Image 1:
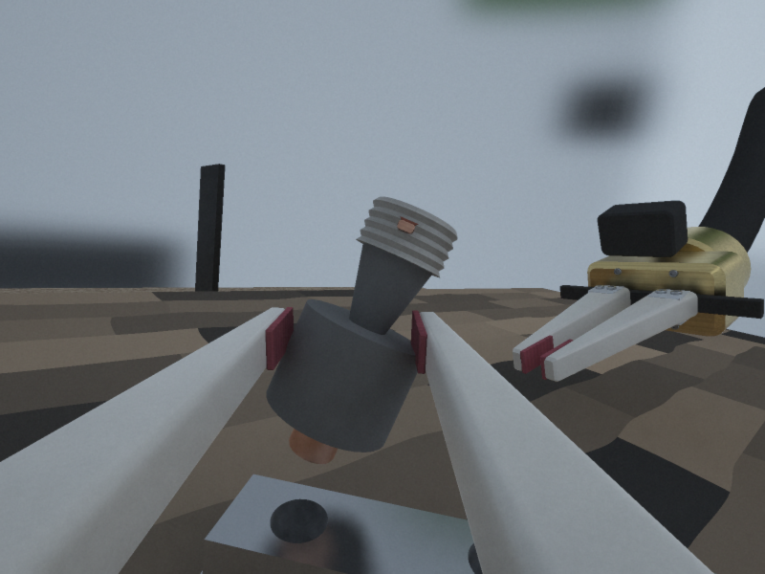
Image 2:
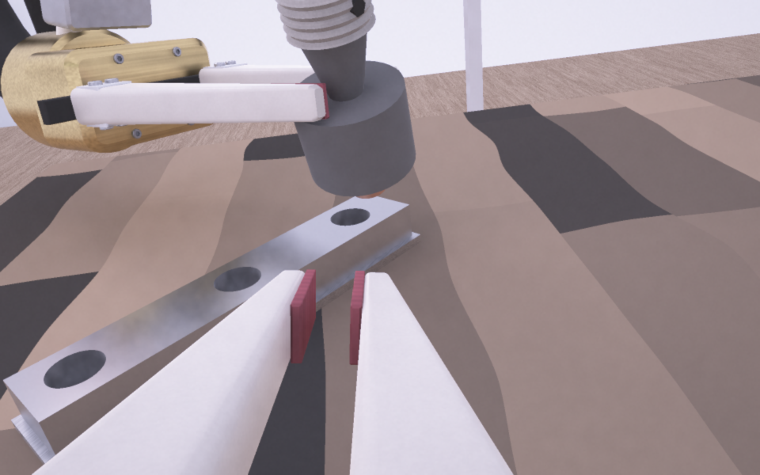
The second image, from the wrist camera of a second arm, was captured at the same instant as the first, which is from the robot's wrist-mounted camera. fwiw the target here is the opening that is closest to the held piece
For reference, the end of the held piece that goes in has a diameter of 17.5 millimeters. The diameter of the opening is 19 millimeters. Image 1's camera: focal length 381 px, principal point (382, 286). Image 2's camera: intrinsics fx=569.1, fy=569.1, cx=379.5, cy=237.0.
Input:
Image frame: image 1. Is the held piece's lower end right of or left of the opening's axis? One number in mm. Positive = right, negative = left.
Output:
1
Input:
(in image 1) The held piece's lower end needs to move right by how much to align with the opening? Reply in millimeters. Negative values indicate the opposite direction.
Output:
-1
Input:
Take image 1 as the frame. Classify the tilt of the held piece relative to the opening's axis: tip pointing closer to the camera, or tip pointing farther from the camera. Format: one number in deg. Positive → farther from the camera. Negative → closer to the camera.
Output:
-5
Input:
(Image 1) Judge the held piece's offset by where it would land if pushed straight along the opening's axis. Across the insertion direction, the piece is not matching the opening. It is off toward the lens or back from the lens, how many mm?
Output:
Back from the lens, 13 mm.
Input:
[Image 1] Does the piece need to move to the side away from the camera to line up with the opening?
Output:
No
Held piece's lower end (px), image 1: (310, 449)
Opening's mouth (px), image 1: (299, 519)
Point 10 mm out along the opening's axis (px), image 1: (302, 492)
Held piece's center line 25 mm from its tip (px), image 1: (339, 386)
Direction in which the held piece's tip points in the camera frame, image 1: [-0.41, 0.91, 0.03]
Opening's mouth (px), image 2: (350, 216)
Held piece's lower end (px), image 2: (369, 186)
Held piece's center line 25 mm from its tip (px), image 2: (358, 141)
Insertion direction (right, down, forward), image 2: [0.11, 0.88, 0.45]
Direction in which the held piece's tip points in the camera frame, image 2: [0.17, 0.69, 0.71]
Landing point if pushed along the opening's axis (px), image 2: (373, 221)
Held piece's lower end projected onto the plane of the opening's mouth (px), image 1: (306, 492)
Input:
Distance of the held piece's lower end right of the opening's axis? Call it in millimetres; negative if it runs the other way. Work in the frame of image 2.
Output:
10
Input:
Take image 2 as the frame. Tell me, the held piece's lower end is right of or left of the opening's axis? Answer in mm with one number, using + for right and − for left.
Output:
10
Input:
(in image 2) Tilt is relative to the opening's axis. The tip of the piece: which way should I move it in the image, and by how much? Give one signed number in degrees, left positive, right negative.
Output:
5°
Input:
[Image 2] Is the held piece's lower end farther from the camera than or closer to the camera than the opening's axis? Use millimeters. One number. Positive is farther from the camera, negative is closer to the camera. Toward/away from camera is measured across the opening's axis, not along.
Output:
-8
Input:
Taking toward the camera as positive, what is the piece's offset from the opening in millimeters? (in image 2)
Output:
8 mm
